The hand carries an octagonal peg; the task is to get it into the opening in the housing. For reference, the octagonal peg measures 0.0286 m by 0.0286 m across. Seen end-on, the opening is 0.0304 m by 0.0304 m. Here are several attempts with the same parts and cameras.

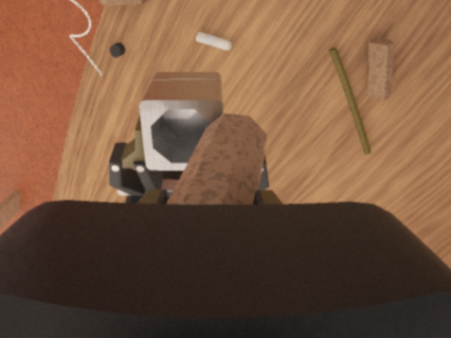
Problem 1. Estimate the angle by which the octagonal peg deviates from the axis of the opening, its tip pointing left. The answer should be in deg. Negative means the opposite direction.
-13
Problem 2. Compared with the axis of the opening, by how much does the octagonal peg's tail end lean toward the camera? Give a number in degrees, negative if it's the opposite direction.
-1
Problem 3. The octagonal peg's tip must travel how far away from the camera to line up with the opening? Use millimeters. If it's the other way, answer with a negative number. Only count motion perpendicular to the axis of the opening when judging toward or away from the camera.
1.1
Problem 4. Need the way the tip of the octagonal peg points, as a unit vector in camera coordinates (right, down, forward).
[0.24, -0.48, 0.85]
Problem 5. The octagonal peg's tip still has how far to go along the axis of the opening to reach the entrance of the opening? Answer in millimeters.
3.4 mm

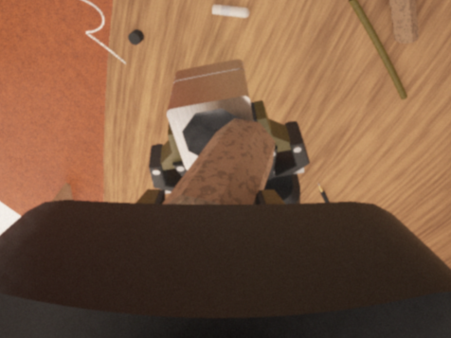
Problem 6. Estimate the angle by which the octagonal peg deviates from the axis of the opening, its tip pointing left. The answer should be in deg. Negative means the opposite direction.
-17
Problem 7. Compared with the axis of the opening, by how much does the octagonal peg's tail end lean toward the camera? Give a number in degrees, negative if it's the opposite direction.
12
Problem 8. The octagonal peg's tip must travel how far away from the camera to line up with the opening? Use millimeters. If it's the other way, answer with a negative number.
-3.3
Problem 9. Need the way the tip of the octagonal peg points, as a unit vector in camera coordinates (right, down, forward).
[0.32, -0.41, 0.85]
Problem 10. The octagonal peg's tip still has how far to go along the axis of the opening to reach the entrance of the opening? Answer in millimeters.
5.1 mm

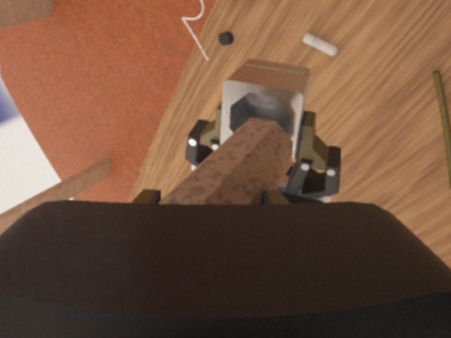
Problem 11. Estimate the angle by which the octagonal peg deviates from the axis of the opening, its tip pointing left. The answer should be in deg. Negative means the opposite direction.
-8
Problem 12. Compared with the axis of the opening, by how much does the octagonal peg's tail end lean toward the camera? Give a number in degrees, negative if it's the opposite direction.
-3
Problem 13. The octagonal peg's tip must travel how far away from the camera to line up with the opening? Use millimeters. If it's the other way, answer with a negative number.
-3.3
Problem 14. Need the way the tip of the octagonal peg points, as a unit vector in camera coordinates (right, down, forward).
[0.50, -0.42, 0.76]
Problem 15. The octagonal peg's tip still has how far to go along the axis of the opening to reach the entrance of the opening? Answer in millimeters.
11.7 mm

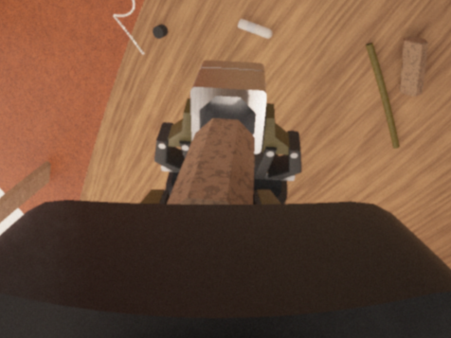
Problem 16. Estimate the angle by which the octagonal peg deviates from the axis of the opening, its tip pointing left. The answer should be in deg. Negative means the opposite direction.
-1
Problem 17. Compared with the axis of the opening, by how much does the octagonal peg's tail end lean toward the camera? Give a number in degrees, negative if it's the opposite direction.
7
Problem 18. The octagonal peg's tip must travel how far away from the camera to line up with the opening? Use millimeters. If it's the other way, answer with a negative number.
-0.4
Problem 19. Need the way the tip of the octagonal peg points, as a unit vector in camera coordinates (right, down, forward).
[0.13, -0.42, 0.90]
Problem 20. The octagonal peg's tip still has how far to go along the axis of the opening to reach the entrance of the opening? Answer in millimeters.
21.9 mm

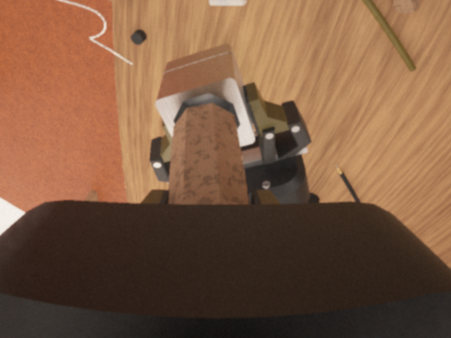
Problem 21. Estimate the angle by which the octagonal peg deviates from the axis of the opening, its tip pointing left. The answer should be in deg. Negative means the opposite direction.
3
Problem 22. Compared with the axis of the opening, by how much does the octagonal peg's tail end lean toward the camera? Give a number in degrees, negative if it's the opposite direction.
1
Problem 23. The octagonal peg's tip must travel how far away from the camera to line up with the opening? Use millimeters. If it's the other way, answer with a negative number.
0.0
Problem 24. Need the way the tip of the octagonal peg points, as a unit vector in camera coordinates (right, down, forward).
[-0.03, -0.59, 0.80]
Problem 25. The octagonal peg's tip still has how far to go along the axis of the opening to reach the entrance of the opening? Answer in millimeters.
5.8 mm

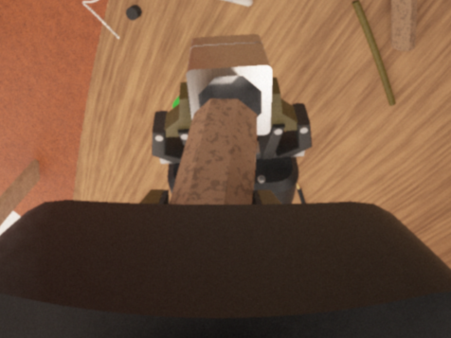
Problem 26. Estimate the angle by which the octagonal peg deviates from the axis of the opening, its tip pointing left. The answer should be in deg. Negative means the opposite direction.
-8
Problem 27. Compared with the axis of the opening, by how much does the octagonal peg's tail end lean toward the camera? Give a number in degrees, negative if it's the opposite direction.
-5
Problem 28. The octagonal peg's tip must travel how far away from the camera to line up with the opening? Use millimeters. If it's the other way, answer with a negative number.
-2.8
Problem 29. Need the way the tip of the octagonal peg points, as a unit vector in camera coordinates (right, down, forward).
[0.14, -0.67, 0.73]
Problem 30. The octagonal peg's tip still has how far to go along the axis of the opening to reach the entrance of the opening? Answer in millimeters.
11.1 mm

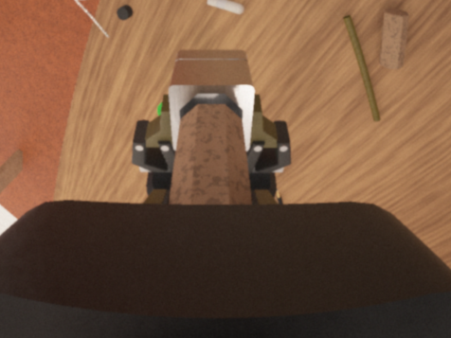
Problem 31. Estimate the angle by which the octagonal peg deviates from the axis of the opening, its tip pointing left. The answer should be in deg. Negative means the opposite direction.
0
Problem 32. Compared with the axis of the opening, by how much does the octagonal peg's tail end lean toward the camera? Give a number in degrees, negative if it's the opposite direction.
0
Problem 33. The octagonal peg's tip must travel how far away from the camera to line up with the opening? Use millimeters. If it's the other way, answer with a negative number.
0.0
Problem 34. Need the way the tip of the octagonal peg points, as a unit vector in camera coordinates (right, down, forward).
[0.01, -0.60, 0.80]
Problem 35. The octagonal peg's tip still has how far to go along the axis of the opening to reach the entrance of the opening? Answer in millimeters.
6.3 mm

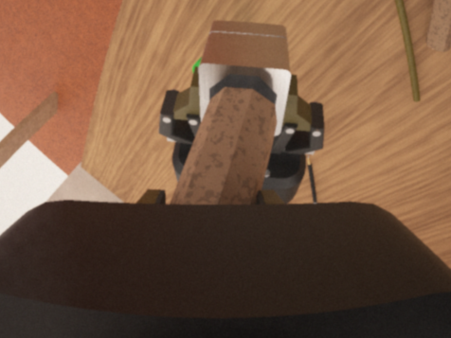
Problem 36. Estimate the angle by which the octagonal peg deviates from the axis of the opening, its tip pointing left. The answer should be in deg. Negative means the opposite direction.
-9
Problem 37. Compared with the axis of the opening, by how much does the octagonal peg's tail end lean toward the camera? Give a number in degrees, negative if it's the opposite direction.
-10
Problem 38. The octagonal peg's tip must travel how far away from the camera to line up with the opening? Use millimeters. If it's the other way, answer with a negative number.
2.6
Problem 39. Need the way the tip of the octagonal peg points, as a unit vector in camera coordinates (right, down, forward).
[0.29, -0.80, 0.53]
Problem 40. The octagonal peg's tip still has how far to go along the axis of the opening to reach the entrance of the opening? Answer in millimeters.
7.6 mm
